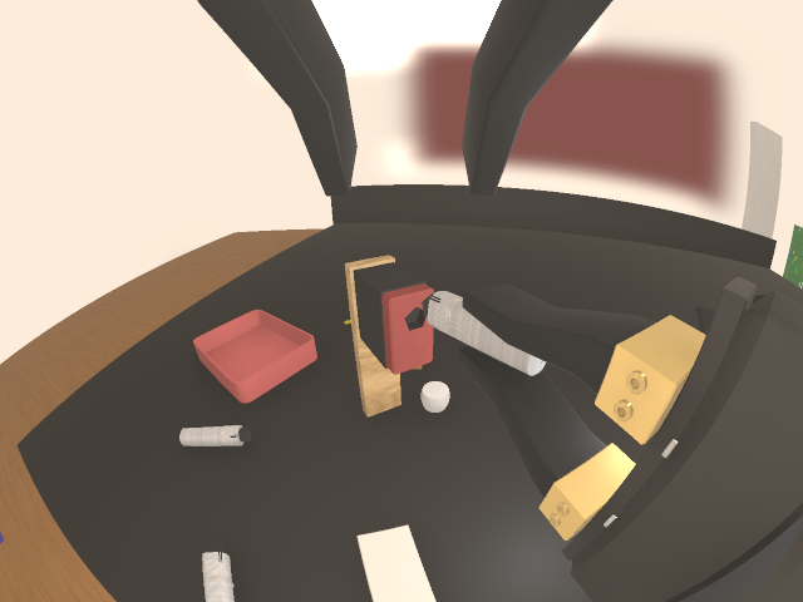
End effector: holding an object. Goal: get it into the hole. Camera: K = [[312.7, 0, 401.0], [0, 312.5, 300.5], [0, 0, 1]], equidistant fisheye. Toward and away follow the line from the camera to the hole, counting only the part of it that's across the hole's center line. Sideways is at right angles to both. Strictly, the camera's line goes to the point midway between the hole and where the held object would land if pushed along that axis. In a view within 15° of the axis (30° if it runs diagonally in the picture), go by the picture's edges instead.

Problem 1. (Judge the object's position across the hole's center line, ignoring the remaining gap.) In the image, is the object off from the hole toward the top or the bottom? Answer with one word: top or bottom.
top

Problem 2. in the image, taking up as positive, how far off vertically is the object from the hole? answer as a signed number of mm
+11.0 mm

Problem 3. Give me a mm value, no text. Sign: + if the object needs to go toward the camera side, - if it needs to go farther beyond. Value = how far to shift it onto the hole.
-9.6

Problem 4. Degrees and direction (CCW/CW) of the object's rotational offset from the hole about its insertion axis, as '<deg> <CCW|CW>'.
11 CW

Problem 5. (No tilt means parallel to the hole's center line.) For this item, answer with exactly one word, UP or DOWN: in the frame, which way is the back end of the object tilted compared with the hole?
UP
